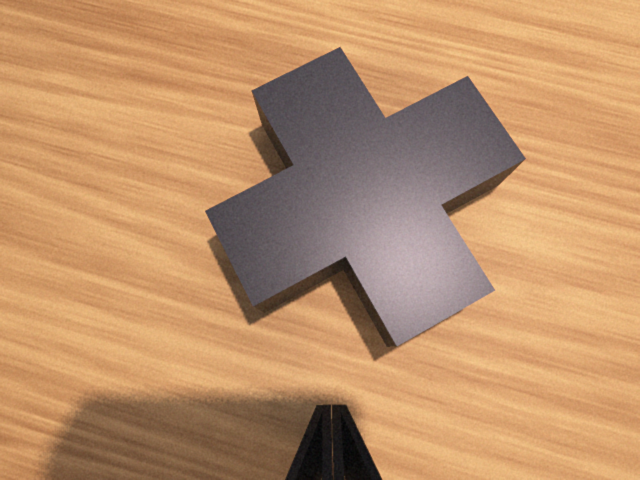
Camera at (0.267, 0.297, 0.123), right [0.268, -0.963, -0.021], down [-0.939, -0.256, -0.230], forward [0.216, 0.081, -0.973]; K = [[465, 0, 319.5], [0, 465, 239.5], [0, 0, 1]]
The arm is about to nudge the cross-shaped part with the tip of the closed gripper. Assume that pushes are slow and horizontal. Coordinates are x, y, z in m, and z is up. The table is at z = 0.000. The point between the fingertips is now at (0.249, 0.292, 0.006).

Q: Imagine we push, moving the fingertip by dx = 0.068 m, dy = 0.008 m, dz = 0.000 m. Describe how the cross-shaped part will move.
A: It slides along with almost no turn.
